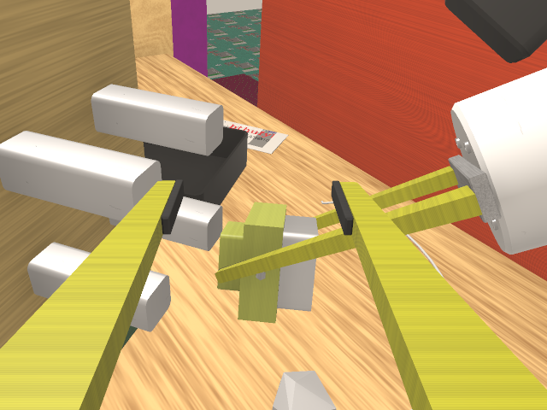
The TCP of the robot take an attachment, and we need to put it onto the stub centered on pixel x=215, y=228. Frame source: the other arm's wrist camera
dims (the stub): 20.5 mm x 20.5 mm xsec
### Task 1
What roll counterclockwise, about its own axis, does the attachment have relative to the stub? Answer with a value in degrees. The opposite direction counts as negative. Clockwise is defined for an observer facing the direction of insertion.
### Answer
-22
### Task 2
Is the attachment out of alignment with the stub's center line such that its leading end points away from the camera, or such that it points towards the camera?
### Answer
Towards
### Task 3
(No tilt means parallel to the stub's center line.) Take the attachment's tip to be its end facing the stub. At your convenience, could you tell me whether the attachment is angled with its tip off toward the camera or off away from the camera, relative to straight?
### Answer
Toward
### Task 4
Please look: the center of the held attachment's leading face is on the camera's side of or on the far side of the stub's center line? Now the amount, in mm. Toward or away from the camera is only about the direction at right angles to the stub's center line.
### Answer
Camera's side, 23 mm
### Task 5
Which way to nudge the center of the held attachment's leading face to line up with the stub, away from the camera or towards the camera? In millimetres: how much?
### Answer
Away, 23 mm
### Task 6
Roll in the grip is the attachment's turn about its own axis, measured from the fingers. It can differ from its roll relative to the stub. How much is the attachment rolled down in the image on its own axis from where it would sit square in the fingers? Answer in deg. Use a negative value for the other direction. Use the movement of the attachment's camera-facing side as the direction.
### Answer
1
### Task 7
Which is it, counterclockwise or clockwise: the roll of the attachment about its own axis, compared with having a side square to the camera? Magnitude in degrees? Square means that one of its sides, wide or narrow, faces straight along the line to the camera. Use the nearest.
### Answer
Counterclockwise, 18°
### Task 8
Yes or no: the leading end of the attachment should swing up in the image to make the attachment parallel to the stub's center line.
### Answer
Yes
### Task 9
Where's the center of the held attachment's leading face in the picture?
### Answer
x=223, y=253
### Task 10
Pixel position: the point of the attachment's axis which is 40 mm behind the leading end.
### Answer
x=304, y=261
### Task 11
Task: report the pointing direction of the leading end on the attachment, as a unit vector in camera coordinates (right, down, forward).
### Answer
[-0.99, -0.09, 0.05]
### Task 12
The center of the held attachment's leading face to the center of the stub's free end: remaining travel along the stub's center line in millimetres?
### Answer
15 mm
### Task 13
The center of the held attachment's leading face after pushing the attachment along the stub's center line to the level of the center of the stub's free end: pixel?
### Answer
x=194, y=246
